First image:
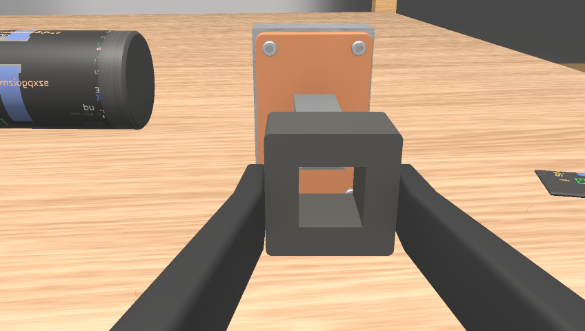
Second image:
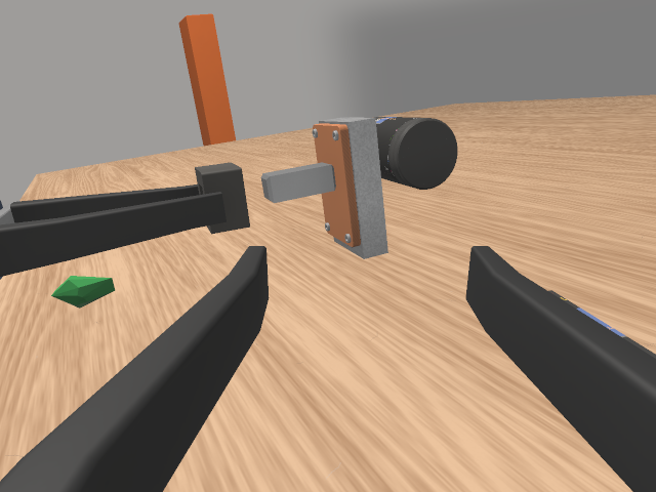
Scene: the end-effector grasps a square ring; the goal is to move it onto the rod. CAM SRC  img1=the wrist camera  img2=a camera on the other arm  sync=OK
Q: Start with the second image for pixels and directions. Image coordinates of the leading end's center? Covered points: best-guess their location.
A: (240, 193)
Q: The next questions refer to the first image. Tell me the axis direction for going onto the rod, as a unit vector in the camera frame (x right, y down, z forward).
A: [-0.02, -0.38, 0.93]
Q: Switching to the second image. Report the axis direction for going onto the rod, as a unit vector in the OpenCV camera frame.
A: [0.92, -0.23, 0.32]
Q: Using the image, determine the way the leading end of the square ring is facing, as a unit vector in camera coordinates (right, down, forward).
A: [0.93, -0.19, 0.31]
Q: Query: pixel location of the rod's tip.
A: (265, 188)
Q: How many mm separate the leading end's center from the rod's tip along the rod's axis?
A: 15.1 mm
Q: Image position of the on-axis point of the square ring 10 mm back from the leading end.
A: (223, 196)
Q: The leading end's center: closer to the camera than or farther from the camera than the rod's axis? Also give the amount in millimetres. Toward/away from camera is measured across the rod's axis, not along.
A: 0.3 mm farther
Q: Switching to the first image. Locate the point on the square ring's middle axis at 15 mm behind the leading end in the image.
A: (329, 187)
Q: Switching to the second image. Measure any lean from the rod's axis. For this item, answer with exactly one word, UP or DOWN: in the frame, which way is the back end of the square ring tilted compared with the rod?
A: UP
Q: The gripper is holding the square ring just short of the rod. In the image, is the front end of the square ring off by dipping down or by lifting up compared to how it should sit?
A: down
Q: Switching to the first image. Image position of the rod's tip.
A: (322, 149)
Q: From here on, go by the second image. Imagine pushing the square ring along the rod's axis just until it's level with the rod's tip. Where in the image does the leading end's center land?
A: (265, 188)
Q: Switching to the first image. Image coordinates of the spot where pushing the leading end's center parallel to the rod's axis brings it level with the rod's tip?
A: (321, 149)
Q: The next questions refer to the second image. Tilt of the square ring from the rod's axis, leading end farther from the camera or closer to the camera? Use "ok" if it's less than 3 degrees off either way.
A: ok
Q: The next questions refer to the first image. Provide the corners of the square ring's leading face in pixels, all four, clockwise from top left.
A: (267, 111), (387, 111), (379, 219), (268, 219)
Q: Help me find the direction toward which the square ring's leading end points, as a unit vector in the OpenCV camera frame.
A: [0.00, -0.35, 0.94]
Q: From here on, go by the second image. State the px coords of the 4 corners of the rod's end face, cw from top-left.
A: (261, 177), (266, 180), (269, 200), (264, 197)
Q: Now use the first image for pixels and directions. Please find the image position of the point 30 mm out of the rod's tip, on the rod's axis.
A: (331, 188)
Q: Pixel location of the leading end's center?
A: (325, 167)
